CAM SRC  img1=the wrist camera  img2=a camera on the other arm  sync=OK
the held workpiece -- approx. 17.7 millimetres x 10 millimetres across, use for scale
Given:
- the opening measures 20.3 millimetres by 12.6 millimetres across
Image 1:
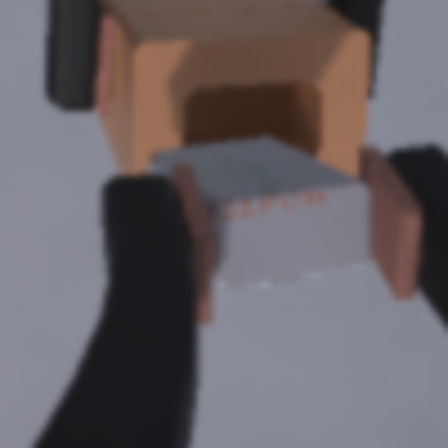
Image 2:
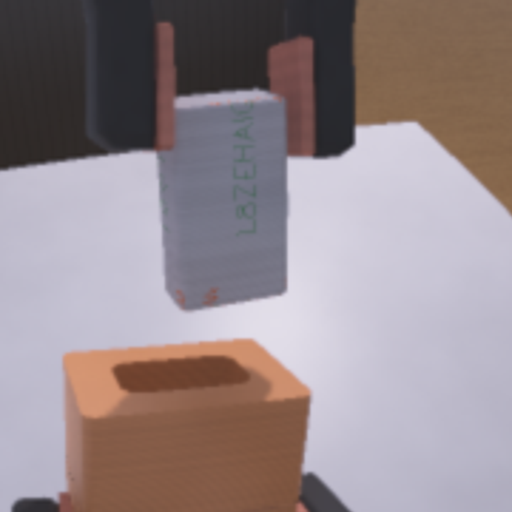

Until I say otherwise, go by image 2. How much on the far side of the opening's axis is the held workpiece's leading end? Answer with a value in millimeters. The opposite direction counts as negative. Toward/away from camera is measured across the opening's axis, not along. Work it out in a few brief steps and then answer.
Image 2: tip at (225, 291), opening at (180, 373)
Image 1: tip at (214, 180), opening at (253, 127)
Let g be the gap along the axis, d the offset away from image 2's camera, and s the offset to the right in image 2
s ≈ 6.6 mm
In image 2 it looks 12.6 mm out along the axis: 0.93 g + 0.37 d - 0.01 s = 12.6
In image 1 it looks -8.3 mm across the axis (right is positive): -0.83 d - 0.56 s = -8.3
Solving: g = 11.4 mm, d = 5.5 mm
So: 5.5

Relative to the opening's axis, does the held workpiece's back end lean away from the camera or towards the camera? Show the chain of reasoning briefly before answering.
If it were straight, the held workpiece would be seen about 75° from end-on
It's seen about 66° from end-on
Its back end leans 75 - 66 = 9° towards the camera, so its tip points away from the camera
So: Towards

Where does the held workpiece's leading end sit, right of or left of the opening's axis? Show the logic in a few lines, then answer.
Tip at (225, 291), opening at (180, 373)
Gap along the axis ≈ 11.5 mm
Pushed straight in, it lands at (223, 361)
Its miss has a component of 42.2 px right
Scale that way ≈ 6.35 px/mm
Offset = 42.2 / 6.35 = 6.6 mm
So: Right

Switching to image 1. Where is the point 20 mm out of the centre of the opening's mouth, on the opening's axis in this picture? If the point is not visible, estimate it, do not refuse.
(293, 174)

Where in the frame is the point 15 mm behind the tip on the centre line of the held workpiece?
(251, 205)

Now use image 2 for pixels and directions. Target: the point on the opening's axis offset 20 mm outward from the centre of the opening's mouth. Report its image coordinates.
(182, 243)

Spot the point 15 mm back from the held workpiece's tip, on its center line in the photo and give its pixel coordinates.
(223, 198)

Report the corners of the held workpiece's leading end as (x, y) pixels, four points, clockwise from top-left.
(162, 288), (264, 271), (290, 295), (181, 314)

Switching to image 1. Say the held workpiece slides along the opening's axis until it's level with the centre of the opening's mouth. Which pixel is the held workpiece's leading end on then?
(197, 152)

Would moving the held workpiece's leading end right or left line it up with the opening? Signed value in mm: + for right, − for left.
8.0

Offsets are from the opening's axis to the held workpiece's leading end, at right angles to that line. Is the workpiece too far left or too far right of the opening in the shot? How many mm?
Left, 8.0 mm
